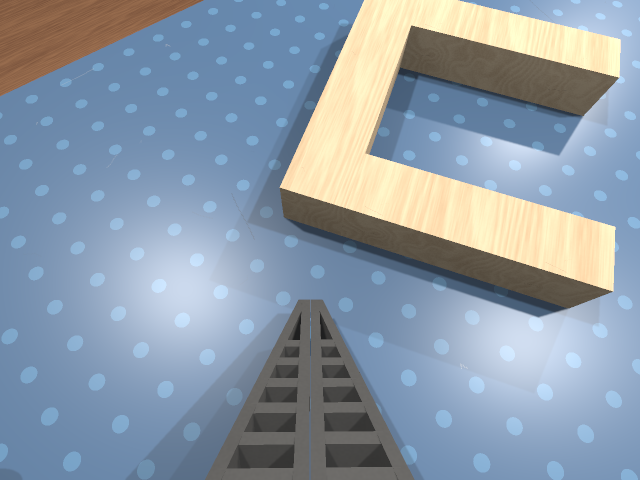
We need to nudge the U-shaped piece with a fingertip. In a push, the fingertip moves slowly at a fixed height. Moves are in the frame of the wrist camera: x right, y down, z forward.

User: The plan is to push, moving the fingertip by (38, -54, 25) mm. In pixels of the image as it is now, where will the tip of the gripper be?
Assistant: (405, 166)

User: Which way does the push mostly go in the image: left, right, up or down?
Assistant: up

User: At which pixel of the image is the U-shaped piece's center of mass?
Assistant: (434, 117)

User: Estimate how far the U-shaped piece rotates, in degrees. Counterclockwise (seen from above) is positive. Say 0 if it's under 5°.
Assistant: 0

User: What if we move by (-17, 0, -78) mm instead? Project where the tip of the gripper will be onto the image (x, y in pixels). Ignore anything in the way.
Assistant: (178, 410)

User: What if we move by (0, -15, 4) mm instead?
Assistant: (310, 264)
